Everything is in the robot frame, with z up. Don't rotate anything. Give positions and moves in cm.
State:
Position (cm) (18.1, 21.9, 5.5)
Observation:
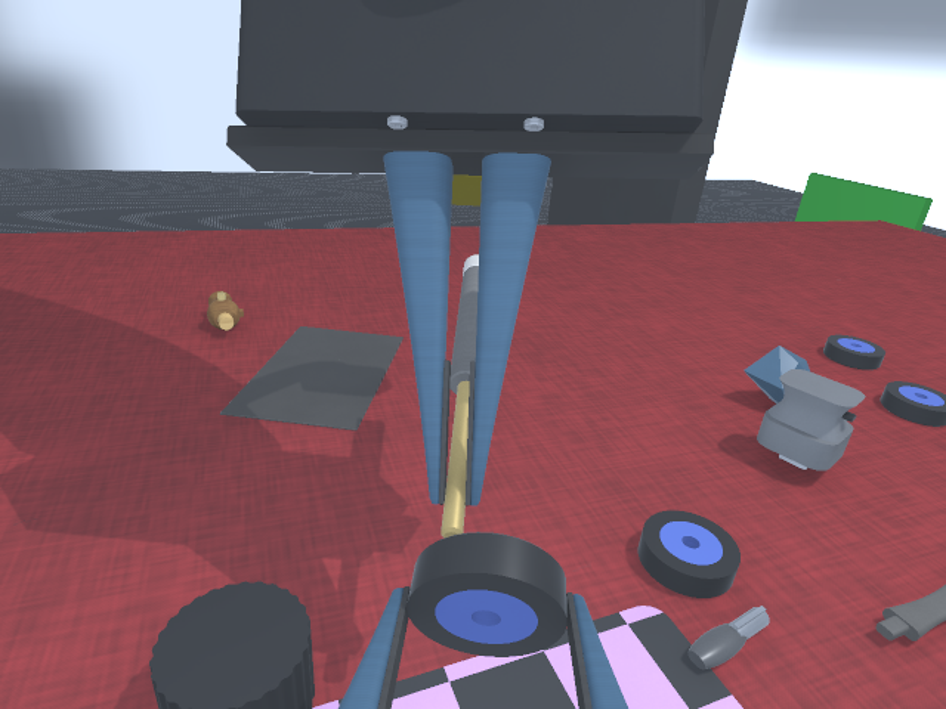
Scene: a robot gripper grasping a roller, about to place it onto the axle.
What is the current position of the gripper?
(18.1, 21.9, 5.5)
